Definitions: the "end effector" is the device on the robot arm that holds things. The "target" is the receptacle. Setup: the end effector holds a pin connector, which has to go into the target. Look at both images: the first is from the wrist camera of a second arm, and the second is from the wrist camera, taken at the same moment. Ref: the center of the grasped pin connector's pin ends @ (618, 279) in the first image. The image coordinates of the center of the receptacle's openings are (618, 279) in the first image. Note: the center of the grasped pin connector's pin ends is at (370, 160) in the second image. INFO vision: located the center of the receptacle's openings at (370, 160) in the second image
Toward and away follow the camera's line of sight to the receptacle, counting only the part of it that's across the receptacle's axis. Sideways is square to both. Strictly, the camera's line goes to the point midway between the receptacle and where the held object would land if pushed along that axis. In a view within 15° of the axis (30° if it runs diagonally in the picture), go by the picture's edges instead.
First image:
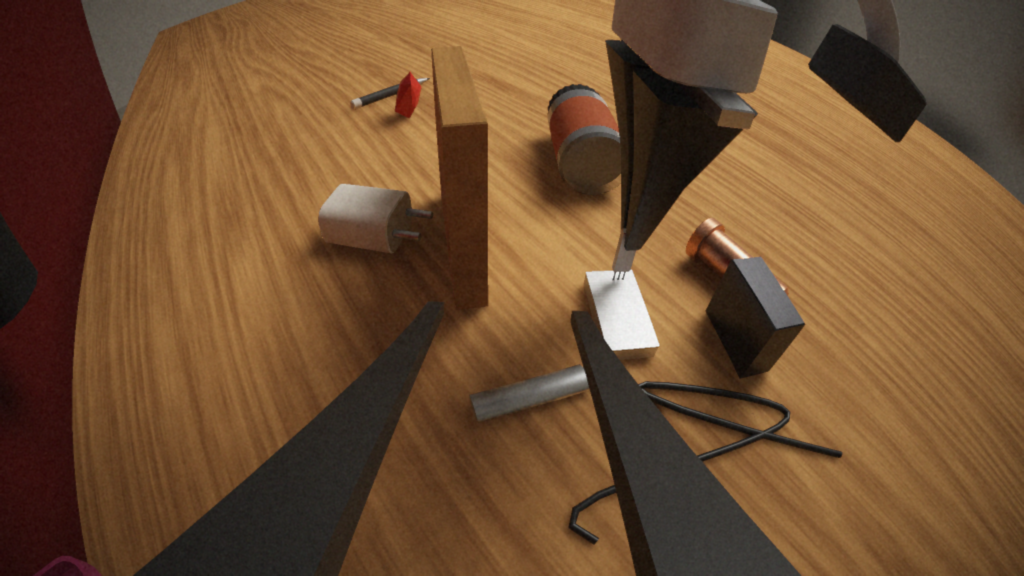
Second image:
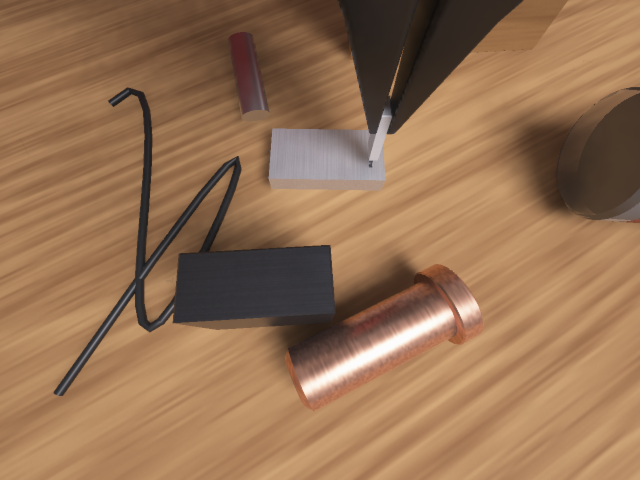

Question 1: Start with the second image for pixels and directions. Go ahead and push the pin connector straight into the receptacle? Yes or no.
Yes. It's lined up and straight, so slide it straight in.

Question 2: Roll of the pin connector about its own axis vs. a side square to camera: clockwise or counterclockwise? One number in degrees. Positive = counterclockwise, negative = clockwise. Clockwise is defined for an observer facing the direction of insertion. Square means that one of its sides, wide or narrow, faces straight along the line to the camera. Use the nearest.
16

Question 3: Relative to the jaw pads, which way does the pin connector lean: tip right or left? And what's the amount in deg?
0°
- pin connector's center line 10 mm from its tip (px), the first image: (622, 264)
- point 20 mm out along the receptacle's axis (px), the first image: (626, 249)
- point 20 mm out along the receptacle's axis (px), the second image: (379, 129)
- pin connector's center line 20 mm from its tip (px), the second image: (379, 129)
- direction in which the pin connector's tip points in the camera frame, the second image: [-0.01, 0.32, 0.95]
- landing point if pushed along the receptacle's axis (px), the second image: (370, 160)
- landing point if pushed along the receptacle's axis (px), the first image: (618, 279)

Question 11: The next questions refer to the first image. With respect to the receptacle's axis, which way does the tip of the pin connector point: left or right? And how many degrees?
0°
